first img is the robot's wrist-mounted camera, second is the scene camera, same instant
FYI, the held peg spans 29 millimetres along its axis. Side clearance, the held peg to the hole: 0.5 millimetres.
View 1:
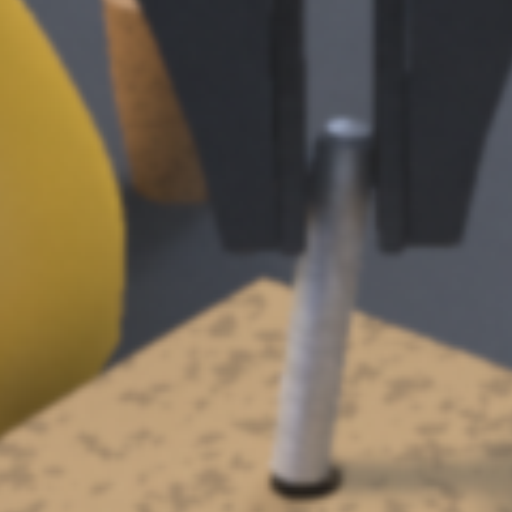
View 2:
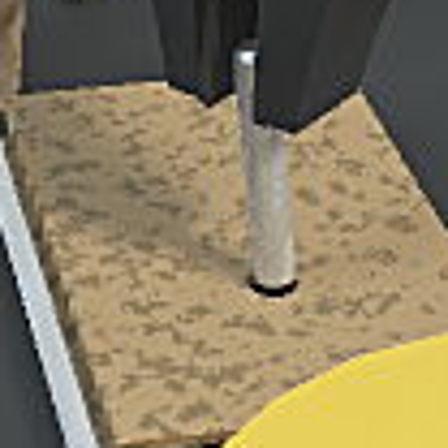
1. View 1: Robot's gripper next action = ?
Swing the held peg's back end 9° to the left and 2° nearer to the camera, pivoting on its bottom. Shift the held peg 1 mm to the right. Then guide it straight in.

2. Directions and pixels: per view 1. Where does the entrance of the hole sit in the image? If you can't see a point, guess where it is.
(306, 479)

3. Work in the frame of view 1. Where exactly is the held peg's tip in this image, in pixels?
(299, 474)

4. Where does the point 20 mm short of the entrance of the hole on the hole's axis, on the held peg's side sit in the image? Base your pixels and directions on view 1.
(297, 253)

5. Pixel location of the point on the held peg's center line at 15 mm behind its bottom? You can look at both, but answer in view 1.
(322, 304)

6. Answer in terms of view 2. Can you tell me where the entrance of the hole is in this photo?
(272, 282)

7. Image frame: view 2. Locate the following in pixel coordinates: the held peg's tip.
(276, 281)

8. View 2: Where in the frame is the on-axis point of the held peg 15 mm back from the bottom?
(264, 164)

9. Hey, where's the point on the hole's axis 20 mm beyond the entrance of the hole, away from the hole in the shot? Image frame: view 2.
(284, 128)

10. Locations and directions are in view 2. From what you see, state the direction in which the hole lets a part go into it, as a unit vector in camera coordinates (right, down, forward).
[0.02, 0.79, 0.61]

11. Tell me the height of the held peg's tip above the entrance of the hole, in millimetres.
0 mm

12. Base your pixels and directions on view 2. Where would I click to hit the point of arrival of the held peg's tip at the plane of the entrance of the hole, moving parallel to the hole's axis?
(275, 284)

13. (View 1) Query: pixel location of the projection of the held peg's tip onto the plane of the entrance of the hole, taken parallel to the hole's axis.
(299, 479)

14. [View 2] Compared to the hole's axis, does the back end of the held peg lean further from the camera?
Yes

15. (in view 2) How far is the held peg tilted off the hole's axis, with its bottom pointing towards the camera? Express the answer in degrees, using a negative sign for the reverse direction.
3

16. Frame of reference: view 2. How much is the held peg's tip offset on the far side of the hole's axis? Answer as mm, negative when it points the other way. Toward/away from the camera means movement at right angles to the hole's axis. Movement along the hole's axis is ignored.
0

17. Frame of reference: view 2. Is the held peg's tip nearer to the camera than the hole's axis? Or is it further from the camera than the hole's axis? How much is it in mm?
0 mm
